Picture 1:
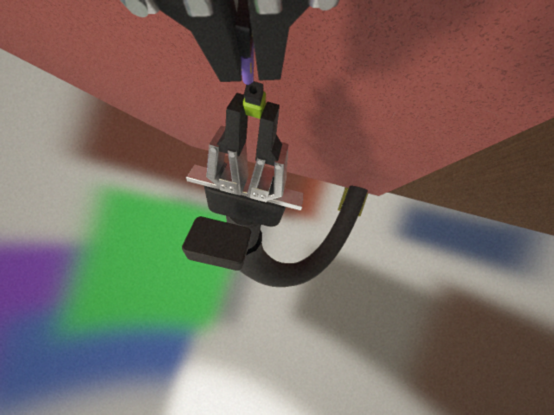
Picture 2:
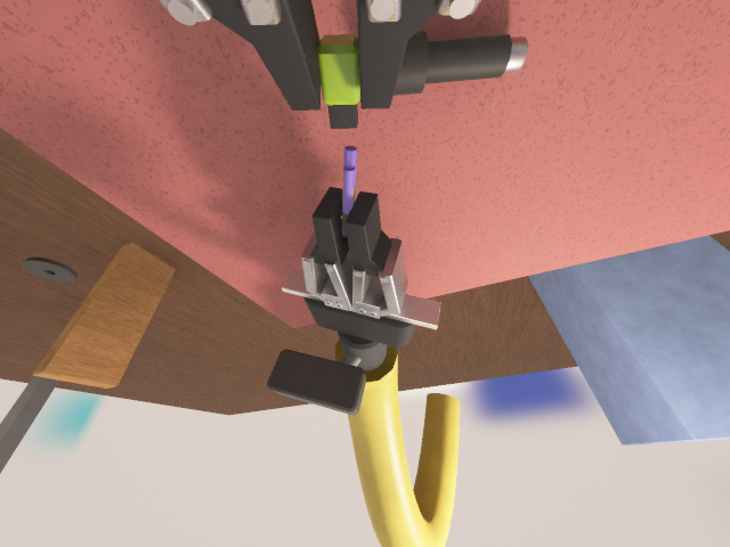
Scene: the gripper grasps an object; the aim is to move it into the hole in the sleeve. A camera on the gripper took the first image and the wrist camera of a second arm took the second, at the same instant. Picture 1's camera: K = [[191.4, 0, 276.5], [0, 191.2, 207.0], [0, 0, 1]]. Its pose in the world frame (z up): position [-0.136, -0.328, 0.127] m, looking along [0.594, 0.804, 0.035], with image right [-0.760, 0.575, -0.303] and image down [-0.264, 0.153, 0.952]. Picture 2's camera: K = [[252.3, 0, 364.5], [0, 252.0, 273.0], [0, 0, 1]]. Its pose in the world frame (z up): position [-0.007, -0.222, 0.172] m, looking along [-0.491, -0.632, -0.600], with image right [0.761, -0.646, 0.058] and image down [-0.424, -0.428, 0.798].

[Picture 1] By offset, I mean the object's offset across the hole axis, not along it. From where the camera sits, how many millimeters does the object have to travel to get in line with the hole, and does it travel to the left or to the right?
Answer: 1.9 mm, to the right
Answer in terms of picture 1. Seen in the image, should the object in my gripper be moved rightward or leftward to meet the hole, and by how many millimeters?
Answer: Rightward, 1.9 mm
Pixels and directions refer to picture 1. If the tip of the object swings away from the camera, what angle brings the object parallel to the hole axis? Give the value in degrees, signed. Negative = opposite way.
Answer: -9
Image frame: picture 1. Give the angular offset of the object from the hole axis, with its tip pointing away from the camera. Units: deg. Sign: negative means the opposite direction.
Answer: +9
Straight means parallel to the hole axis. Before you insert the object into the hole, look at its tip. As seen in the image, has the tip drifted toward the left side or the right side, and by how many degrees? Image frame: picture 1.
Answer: The left side, 2 degrees
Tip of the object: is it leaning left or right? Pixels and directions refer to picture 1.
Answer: Left.
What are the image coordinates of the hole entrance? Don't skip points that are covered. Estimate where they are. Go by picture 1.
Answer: x=253, y=89
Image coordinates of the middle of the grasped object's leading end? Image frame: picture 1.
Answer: x=248, y=78
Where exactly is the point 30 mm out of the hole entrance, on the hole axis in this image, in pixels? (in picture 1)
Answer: x=248, y=49
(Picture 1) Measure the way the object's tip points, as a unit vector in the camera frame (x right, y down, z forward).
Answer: [-0.11, -0.14, 0.98]
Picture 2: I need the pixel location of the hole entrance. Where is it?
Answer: x=344, y=121
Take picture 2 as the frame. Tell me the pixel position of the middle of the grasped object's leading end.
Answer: x=350, y=148
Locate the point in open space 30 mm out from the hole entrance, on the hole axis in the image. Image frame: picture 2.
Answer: x=349, y=187
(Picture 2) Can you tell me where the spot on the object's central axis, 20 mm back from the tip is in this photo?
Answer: x=349, y=191
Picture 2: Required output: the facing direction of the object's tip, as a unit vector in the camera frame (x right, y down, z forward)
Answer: [0.08, -0.66, -0.75]
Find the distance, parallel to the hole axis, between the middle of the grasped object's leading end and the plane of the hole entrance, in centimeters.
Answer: 1.02 cm
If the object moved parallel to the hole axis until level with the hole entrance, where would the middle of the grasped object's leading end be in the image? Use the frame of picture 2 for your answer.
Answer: x=349, y=122
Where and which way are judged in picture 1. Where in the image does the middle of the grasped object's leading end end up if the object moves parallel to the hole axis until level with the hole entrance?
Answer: x=250, y=89
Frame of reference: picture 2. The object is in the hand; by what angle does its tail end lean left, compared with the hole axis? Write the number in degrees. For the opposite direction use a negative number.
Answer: +6
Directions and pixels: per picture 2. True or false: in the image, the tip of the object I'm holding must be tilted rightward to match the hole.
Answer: False
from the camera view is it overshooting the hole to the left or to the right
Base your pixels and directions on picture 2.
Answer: to the right
